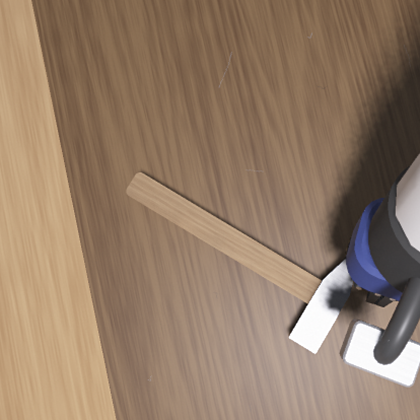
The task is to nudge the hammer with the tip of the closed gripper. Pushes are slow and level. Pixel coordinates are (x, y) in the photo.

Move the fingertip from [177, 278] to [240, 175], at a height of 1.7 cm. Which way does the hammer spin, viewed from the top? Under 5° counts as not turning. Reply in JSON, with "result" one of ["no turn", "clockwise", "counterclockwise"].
{"result": "clockwise"}
